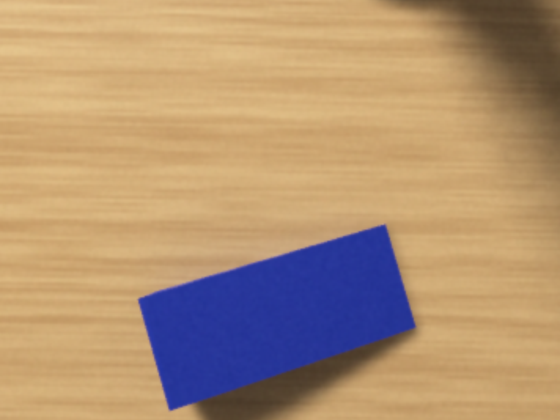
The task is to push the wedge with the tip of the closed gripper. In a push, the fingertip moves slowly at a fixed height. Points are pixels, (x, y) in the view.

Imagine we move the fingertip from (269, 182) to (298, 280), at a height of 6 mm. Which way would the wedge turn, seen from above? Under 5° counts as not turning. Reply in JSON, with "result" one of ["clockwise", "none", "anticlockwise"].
{"result": "clockwise"}
